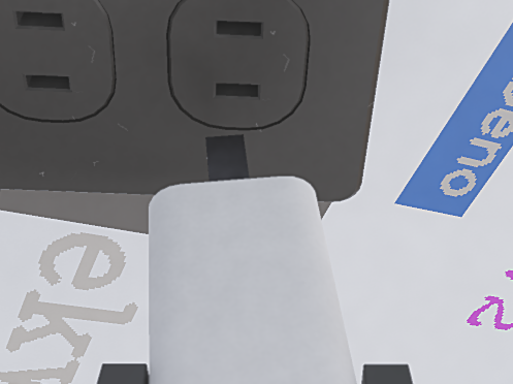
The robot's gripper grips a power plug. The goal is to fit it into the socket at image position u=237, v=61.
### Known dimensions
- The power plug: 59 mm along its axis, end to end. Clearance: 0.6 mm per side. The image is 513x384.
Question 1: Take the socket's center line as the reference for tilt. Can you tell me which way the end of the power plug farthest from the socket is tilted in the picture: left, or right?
Right

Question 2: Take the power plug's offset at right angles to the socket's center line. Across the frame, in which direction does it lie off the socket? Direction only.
left

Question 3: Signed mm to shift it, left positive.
-0.8 mm

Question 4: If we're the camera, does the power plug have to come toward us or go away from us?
toward us

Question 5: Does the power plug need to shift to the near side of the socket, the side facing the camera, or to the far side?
near

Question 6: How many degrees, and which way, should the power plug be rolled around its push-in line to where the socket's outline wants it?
3° clockwise.

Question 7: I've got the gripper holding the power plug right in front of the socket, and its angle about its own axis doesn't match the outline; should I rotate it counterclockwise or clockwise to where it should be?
Rotate it 3° clockwise.
